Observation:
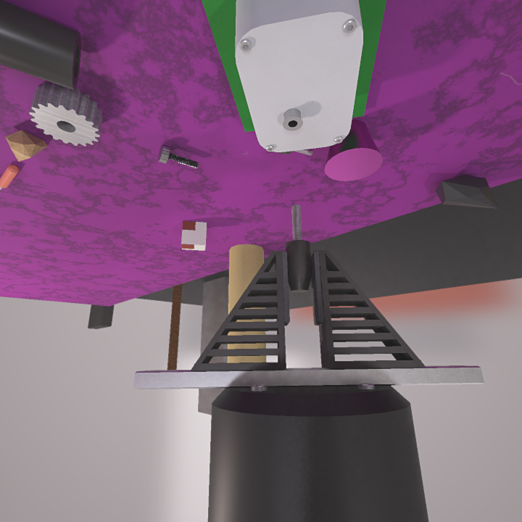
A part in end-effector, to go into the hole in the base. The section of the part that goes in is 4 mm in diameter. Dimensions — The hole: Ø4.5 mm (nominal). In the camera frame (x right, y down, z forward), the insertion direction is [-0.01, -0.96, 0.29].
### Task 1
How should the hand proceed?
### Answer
Move the part 3.8 mm toward the viewer. Then push it straight in.
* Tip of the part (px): (296, 205)
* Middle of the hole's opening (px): (292, 123)
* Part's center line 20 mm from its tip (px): (297, 248)
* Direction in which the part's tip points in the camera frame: [-0.01, -0.97, 0.26]
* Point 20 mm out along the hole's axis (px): (294, 160)
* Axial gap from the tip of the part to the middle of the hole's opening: 41.0 mm
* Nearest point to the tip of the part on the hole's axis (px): (296, 201)
